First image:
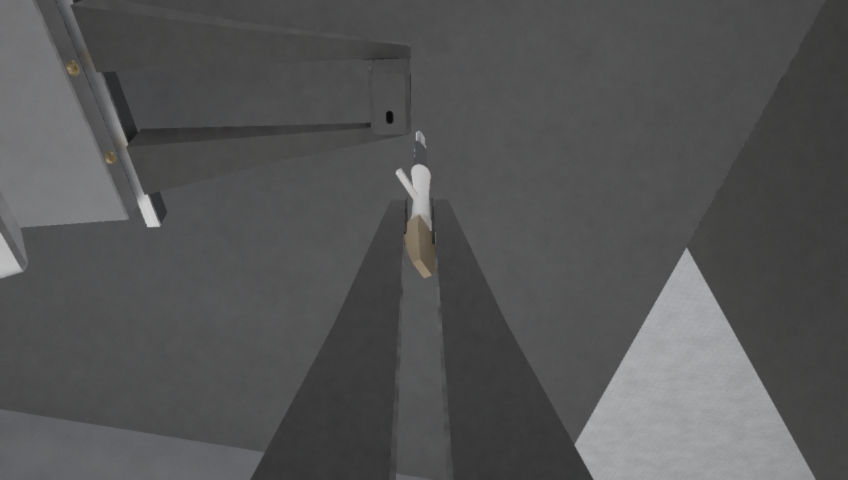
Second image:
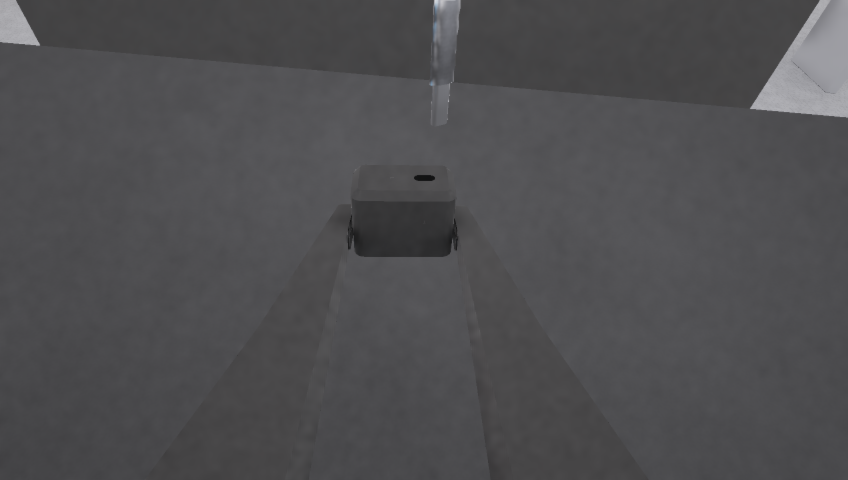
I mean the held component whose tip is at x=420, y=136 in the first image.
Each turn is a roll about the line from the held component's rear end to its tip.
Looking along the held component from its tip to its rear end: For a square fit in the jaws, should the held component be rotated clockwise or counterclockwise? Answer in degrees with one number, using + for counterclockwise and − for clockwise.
29.5
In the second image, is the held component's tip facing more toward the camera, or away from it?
away
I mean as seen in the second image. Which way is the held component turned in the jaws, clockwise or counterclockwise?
counterclockwise
